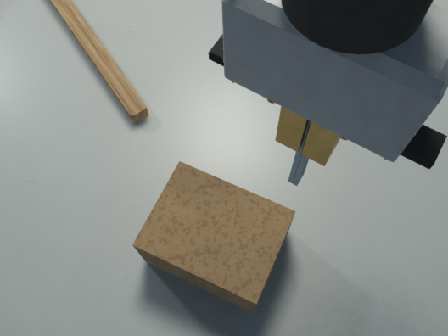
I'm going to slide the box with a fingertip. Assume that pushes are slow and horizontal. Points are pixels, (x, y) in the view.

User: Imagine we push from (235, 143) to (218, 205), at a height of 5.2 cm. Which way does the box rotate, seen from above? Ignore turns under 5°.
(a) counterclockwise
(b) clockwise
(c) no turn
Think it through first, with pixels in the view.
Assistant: In the view, it goes mostly down.
The center of mass is at (216, 237). Projected to the push's height, it's at (215, 230).
The push's line passes through the center of mass.
Pushing down, through the center of mass, slides it with almost no turn.
Answer: c
